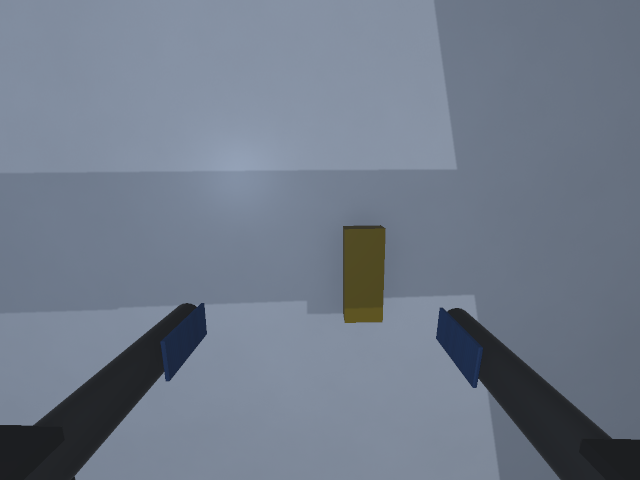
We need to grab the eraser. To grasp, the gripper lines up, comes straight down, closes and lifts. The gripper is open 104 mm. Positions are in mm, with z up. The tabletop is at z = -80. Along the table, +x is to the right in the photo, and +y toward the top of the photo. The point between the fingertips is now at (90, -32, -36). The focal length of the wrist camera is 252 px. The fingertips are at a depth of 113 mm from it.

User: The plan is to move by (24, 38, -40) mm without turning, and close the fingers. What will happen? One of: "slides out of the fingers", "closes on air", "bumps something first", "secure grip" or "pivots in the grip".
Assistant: secure grip
